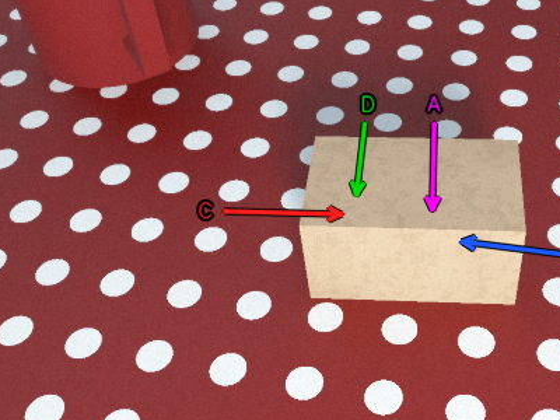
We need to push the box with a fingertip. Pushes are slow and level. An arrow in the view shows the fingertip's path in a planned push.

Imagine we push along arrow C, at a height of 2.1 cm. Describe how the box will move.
It slides along with almost no turn.
